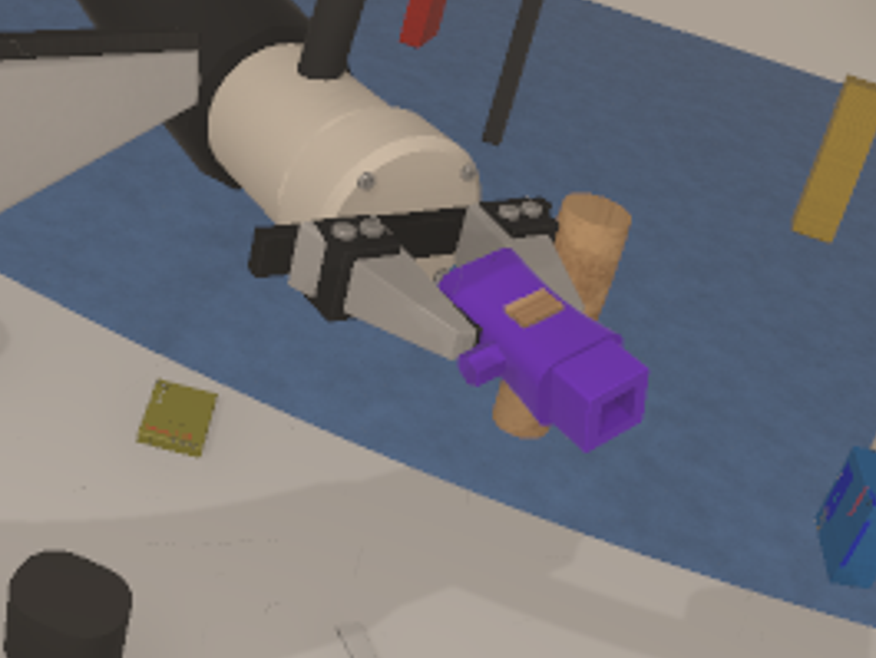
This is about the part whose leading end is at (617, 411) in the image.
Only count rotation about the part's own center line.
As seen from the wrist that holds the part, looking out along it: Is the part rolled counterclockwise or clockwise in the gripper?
Clockwise
